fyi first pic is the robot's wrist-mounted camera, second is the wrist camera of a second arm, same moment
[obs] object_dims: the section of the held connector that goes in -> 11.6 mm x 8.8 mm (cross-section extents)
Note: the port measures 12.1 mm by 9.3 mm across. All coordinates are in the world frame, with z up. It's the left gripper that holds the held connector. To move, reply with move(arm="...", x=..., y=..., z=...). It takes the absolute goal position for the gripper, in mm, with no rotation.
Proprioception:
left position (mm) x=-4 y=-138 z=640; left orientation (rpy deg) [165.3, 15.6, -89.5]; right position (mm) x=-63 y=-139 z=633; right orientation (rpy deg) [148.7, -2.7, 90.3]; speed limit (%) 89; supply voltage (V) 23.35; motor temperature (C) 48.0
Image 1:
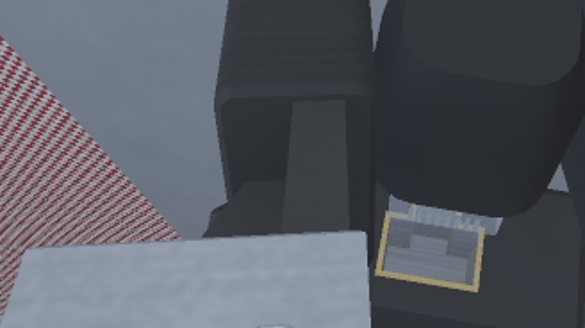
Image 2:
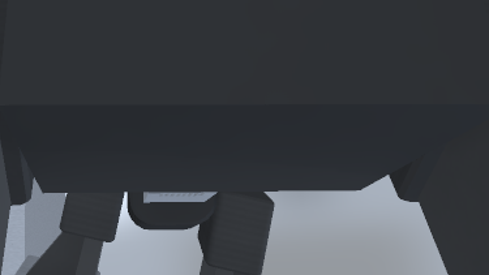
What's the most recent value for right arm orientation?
[148.7, -2.7, 90.3]
